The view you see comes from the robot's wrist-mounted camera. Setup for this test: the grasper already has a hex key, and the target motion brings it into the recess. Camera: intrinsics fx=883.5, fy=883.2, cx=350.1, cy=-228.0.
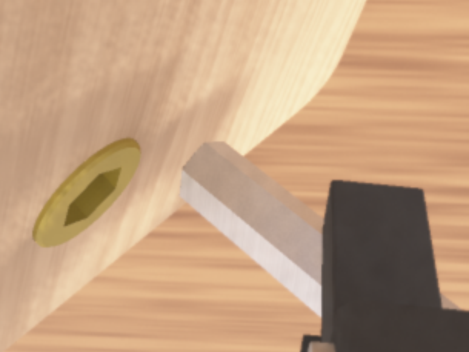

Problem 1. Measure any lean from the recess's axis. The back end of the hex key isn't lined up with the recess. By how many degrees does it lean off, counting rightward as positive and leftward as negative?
+5°

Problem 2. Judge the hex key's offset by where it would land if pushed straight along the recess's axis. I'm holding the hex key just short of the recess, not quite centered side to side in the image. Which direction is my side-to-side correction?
Leftward.

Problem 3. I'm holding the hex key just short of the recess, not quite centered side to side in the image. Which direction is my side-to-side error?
Rightward.

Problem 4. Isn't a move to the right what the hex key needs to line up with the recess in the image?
No

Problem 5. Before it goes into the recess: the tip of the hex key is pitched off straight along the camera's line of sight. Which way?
Away from the lens

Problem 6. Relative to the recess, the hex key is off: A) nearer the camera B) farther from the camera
B
